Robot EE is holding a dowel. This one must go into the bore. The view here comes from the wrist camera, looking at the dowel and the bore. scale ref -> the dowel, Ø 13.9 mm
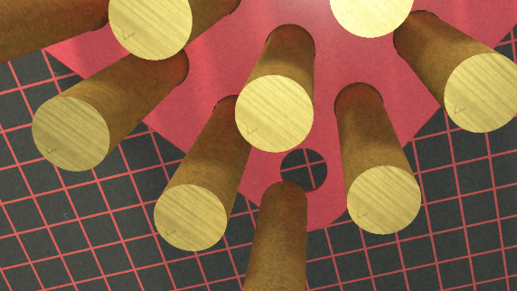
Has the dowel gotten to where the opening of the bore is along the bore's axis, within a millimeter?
no

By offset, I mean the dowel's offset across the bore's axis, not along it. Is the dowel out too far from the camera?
Yes

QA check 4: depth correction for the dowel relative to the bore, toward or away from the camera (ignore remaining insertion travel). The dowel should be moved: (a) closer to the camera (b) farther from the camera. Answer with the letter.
a

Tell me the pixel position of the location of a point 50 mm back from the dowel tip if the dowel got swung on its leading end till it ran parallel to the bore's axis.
[273, 289]

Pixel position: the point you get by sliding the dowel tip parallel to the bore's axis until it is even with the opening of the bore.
[285, 190]

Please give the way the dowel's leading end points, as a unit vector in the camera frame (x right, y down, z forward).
[0.00, -0.40, 0.92]

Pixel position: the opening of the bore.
[303, 170]

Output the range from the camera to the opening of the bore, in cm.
18.8 cm

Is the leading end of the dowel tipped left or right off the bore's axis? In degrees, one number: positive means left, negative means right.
0

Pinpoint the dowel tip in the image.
[284, 202]

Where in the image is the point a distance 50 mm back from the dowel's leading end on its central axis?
[274, 289]
